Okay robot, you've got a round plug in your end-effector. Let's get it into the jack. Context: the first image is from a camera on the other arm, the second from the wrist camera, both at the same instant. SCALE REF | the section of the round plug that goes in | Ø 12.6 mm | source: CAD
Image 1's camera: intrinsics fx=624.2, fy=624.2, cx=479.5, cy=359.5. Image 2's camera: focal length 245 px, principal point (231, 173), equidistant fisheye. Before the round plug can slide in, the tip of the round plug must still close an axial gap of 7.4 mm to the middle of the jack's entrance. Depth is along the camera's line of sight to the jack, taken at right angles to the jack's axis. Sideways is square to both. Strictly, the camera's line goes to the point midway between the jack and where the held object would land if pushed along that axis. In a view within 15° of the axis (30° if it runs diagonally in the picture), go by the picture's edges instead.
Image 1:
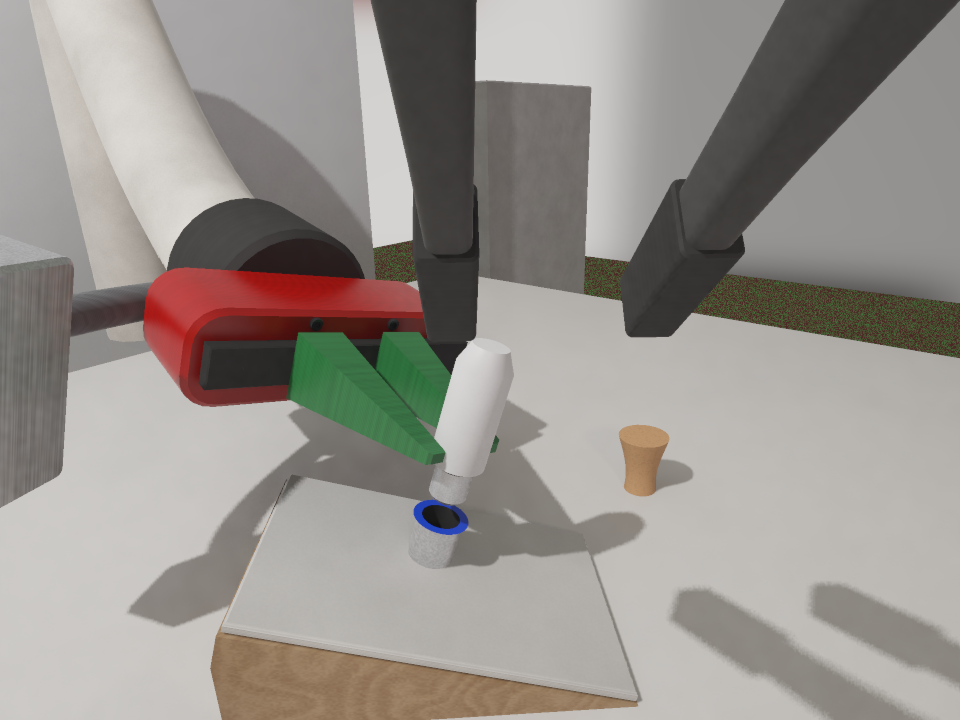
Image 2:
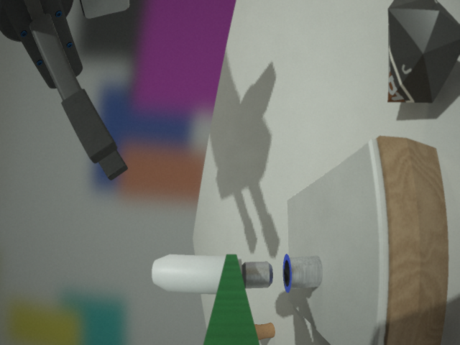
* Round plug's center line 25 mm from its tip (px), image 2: (217, 275)
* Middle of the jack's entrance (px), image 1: (441, 516)
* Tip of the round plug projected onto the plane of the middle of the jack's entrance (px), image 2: (287, 273)
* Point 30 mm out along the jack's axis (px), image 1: (464, 437)
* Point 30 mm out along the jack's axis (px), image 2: (222, 274)
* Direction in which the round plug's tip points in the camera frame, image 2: [1.00, 0.00, 0.00]
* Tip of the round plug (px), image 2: (271, 274)
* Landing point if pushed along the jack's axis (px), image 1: (440, 516)
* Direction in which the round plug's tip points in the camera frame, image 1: [-0.27, 0.91, 0.32]
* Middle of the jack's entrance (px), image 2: (286, 273)
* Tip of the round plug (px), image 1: (446, 497)
